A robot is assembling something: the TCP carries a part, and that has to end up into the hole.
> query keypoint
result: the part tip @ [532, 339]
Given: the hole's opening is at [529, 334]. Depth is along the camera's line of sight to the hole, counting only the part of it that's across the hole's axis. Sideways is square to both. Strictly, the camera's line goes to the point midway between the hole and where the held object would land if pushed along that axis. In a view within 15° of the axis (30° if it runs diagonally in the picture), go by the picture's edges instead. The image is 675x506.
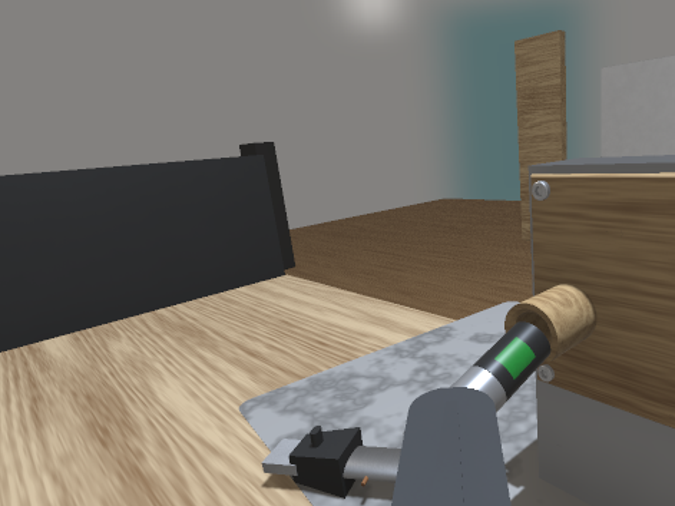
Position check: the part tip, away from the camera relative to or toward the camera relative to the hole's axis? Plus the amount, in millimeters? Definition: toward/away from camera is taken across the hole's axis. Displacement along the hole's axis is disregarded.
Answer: toward, 4.9 mm
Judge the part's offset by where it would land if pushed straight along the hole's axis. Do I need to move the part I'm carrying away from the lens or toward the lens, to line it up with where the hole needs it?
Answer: I need to move it away from the lens.
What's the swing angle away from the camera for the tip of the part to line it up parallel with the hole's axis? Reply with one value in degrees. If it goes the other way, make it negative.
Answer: 11
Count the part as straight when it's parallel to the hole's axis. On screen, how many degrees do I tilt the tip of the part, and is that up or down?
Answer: 13°, down
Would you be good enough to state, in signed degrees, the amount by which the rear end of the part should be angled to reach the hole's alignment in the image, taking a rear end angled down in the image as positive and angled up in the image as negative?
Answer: -13°
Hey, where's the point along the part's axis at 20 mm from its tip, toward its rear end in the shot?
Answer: [493, 379]
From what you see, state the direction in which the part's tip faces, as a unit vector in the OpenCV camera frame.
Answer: [0.67, -0.51, 0.54]
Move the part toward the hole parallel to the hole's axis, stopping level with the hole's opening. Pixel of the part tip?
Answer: [542, 333]
